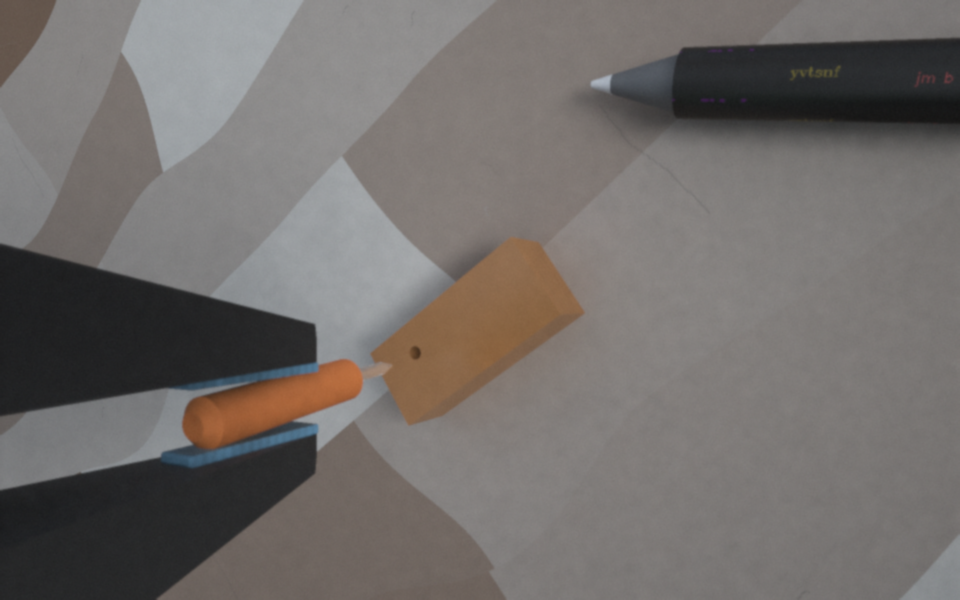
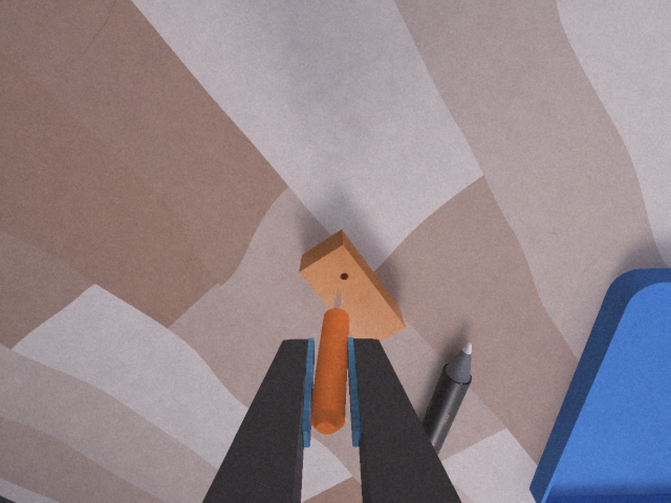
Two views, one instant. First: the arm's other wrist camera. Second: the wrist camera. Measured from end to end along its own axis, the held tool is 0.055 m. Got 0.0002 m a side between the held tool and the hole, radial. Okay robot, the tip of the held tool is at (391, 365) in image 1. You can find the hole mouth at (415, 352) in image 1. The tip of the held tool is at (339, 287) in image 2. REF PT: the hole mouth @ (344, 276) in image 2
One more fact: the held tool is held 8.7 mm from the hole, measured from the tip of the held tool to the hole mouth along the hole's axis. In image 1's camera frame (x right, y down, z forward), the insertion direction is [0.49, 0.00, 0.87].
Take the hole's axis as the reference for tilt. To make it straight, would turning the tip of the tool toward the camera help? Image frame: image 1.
Yes
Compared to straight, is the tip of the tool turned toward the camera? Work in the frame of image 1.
No
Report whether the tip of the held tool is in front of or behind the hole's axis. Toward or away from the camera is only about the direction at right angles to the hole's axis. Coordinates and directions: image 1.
behind
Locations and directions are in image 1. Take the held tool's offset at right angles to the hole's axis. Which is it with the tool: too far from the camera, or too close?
Too far from the camera, 0.8 mm.
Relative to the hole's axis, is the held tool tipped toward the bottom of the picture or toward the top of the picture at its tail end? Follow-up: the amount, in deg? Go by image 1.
down, 5.2°
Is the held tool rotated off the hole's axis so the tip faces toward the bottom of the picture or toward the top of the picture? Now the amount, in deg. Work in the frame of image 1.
up, 5.2°
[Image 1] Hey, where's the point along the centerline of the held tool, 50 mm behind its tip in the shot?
(220, 418)
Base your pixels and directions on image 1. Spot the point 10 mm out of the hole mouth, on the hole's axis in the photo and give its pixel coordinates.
(389, 356)
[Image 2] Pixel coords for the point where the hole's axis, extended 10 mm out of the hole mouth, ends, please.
(345, 290)
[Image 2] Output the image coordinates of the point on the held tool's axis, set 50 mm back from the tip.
(328, 407)
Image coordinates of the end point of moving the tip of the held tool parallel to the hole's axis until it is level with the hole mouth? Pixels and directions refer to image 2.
(338, 275)
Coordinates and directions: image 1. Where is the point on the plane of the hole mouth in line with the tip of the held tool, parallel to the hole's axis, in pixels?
(413, 361)
